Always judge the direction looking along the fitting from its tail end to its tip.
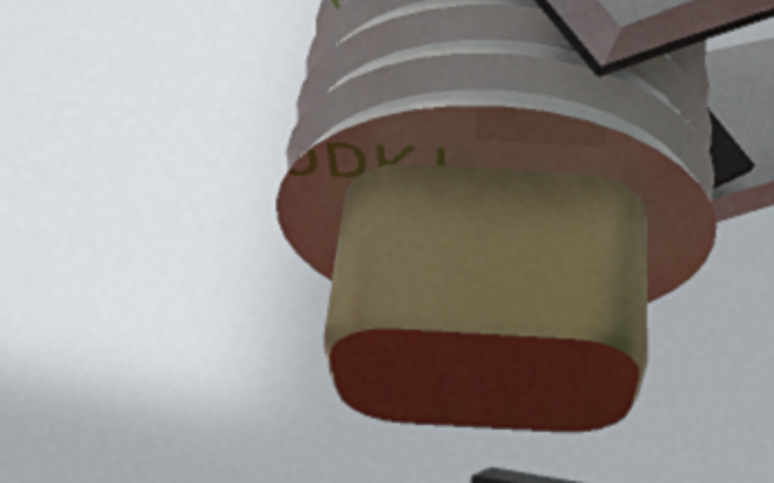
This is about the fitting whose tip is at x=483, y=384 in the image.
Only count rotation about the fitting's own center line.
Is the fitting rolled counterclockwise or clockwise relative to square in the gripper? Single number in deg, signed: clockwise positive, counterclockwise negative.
13
